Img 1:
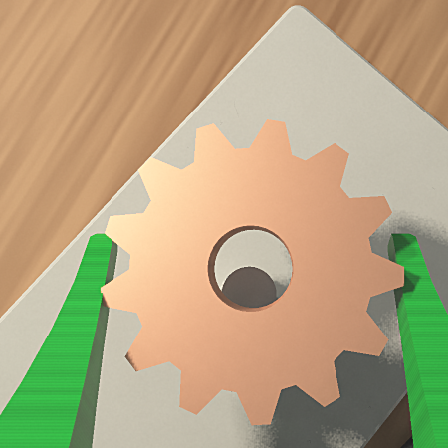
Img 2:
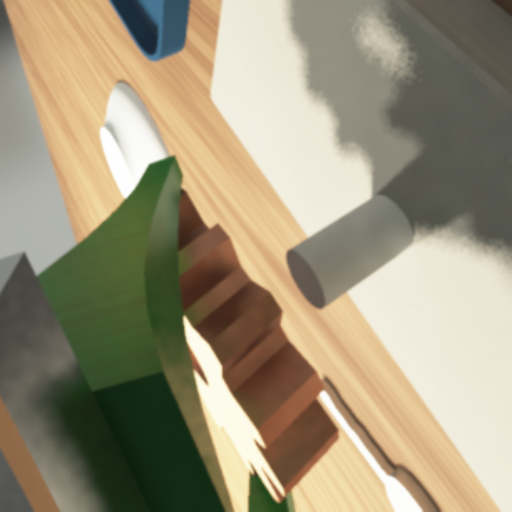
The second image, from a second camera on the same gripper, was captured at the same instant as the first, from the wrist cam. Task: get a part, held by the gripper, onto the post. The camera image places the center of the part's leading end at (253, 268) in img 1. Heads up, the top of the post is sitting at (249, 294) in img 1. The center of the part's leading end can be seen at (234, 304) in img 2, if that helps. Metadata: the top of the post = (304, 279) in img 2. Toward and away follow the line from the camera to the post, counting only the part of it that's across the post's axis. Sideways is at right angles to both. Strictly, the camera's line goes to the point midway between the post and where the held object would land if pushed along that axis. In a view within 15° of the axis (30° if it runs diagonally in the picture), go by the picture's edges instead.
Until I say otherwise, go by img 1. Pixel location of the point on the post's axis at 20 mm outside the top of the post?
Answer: (257, 294)
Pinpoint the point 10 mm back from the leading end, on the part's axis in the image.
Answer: (250, 268)
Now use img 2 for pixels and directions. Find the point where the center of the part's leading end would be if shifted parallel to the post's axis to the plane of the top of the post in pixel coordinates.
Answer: (290, 268)
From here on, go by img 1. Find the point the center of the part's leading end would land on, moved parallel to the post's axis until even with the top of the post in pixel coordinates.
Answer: (248, 270)
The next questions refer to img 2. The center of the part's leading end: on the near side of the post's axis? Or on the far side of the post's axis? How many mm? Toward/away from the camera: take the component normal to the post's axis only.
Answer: 3.4 mm to the far side
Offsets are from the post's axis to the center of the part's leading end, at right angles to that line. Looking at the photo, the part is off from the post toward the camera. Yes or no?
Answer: No
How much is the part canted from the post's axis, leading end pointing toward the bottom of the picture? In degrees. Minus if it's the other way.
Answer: -6
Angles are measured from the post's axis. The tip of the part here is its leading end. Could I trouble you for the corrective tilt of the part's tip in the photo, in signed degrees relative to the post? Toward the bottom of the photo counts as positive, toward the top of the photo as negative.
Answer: +6°
